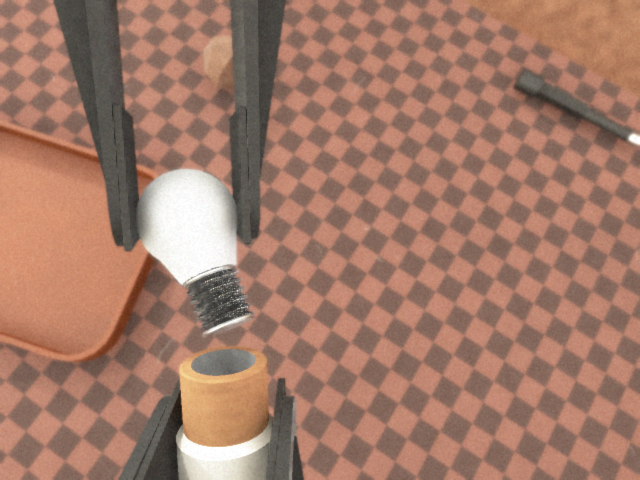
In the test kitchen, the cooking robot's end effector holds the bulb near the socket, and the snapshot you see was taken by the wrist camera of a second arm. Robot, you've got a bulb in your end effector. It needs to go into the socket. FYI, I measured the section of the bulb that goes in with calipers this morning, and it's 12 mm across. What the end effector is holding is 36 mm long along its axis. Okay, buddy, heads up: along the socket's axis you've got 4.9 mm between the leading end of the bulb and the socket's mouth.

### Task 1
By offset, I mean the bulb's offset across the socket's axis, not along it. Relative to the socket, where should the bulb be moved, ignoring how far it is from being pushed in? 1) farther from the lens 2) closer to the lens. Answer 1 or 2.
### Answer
2
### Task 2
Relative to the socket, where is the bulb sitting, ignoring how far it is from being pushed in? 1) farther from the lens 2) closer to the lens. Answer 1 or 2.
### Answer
1
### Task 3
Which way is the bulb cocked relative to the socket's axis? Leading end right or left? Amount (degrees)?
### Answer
18° right
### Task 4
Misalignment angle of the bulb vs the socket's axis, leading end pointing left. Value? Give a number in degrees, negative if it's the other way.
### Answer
-18
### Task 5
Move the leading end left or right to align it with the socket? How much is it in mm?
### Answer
1.6 mm left
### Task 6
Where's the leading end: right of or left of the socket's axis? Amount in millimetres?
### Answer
1.6 mm right
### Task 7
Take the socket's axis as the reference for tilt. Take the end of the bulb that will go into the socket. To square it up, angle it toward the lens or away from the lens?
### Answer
Away from the lens
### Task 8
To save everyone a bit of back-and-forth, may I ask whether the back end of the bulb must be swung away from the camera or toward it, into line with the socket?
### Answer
Toward
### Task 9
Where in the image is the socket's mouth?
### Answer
(223, 361)
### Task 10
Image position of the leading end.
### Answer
(230, 327)
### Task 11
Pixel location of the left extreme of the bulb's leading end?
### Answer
(203, 338)
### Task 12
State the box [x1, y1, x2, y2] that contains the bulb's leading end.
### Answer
[203, 316, 255, 338]
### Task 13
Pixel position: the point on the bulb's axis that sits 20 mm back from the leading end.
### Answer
(196, 241)
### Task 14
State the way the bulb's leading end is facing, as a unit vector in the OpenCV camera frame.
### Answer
[0.39, 0.90, -0.18]
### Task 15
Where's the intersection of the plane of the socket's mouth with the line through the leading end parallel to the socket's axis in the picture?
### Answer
(231, 349)
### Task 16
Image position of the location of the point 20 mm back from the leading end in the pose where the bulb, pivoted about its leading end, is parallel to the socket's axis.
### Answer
(225, 232)
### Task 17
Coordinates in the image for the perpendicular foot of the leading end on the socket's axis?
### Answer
(222, 337)
